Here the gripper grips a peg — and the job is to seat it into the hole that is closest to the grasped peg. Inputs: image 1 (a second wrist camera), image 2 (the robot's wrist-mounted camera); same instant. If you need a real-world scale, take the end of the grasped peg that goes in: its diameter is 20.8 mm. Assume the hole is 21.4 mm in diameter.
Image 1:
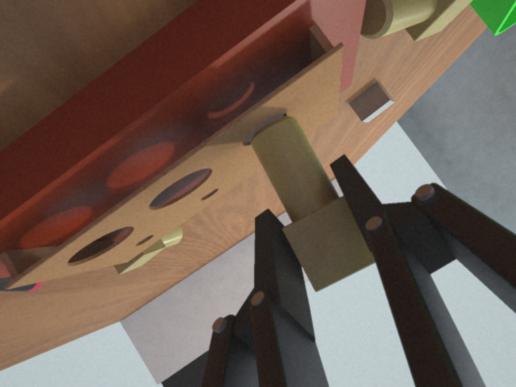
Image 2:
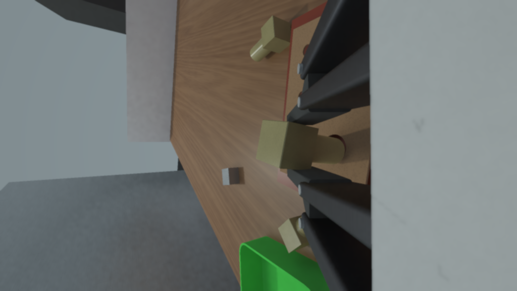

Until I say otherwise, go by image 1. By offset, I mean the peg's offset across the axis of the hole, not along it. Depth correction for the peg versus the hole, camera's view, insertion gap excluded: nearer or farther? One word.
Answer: farther
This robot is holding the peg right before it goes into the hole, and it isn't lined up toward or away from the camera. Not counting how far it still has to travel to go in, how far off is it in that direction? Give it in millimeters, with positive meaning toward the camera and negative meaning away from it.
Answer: +1.6 mm
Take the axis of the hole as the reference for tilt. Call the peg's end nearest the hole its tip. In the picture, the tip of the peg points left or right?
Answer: right
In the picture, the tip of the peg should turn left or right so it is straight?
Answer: left
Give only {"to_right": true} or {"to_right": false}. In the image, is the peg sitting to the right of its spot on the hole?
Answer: {"to_right": true}
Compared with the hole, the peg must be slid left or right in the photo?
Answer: Left
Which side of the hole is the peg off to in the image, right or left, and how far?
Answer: Right, 2.7 mm
